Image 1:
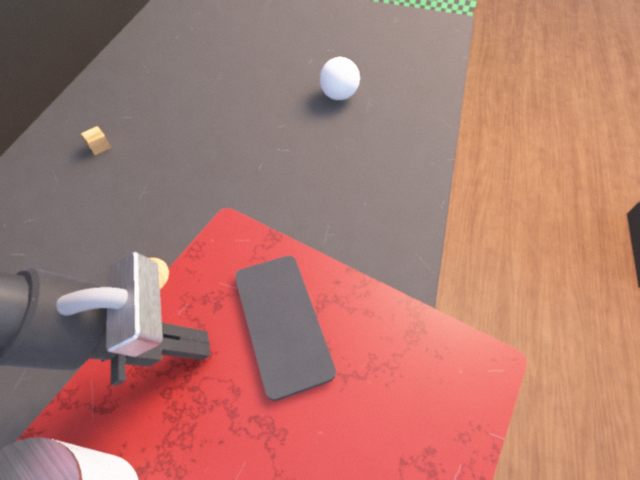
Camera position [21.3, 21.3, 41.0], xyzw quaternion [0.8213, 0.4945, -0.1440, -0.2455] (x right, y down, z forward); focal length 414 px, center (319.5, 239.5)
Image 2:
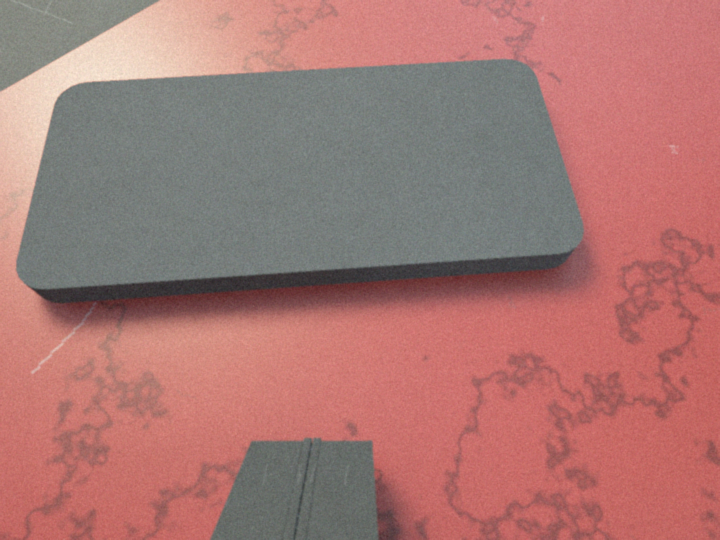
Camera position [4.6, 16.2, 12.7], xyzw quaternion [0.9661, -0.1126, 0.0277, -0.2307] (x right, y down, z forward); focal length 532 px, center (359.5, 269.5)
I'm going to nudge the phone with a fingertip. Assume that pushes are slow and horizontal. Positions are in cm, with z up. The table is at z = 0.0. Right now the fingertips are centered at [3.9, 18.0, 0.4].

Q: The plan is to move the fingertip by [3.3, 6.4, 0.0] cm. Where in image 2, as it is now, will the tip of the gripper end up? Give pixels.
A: [384, 194]

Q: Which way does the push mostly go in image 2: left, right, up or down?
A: up

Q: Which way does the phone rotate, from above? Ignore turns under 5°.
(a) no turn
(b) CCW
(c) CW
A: b
